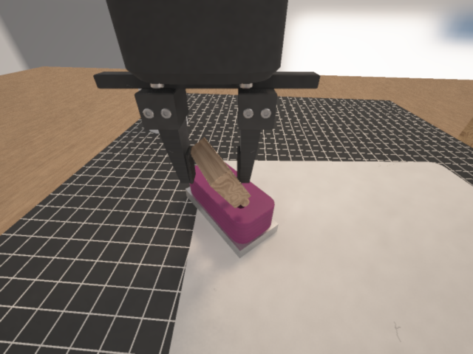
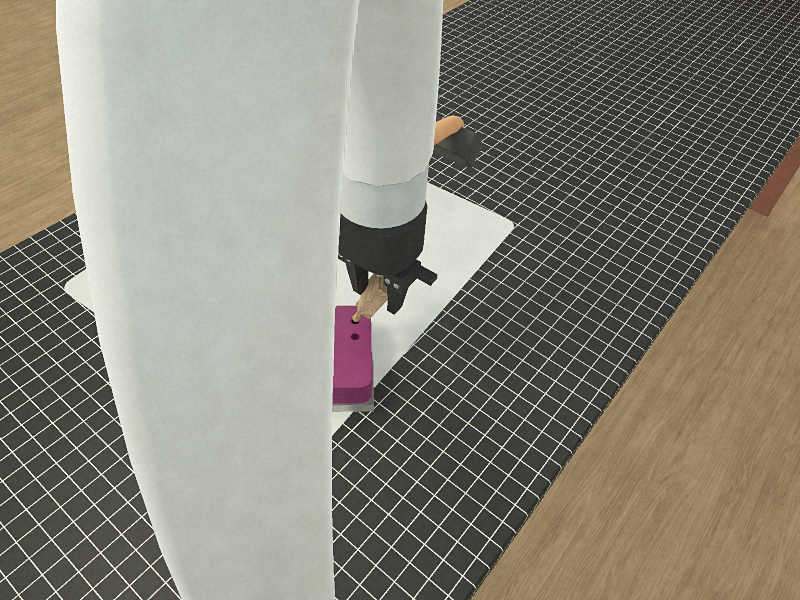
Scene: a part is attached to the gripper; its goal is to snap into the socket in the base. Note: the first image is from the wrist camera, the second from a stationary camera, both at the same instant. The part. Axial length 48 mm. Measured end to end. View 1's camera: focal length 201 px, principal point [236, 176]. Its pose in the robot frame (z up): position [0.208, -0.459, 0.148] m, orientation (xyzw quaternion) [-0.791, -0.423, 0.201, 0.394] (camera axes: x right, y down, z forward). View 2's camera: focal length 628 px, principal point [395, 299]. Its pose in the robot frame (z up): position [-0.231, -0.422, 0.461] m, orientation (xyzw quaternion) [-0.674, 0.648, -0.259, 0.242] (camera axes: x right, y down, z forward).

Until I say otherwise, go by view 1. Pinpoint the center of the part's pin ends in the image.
[239, 194]
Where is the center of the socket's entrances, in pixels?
[233, 198]
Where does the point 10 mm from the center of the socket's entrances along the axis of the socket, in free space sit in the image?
[234, 189]
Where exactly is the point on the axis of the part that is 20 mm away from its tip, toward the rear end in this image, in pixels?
[228, 182]
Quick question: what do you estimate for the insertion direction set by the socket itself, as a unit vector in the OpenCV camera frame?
[-0.02, 0.79, 0.61]
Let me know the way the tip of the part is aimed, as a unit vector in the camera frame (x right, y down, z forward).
[0.39, 0.48, 0.79]
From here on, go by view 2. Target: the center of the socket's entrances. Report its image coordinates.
[355, 328]
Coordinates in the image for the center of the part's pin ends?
[356, 312]
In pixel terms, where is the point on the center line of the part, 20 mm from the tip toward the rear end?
[368, 299]
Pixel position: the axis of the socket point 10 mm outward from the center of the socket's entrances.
[355, 321]
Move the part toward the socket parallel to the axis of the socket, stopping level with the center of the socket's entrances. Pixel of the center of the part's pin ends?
[356, 320]
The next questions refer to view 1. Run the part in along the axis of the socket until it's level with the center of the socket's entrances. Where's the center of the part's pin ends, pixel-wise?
[239, 205]
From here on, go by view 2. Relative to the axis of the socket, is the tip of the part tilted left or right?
Left
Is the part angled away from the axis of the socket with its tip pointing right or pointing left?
Left
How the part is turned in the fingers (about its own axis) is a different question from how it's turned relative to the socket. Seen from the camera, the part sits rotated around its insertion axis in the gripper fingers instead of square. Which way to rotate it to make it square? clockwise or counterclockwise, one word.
clockwise
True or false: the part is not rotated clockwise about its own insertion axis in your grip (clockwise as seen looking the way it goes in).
True
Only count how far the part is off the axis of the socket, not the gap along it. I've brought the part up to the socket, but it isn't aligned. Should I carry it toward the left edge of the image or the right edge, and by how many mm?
The left edge, 1.6 mm
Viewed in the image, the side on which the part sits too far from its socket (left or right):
Right
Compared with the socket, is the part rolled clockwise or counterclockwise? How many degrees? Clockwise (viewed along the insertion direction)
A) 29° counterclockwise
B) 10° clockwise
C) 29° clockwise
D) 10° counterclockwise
B
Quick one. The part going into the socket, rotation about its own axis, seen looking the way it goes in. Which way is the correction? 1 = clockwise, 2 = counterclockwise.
2
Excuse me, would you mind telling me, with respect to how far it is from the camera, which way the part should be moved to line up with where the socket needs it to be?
Nearer the camera
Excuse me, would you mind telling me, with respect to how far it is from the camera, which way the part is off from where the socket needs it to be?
Too far from the camera
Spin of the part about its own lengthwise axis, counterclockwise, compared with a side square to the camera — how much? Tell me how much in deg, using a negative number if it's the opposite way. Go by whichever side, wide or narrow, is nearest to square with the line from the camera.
+20
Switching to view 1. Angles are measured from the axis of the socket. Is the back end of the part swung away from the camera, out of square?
No
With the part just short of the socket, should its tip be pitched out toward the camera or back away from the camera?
Out toward the camera
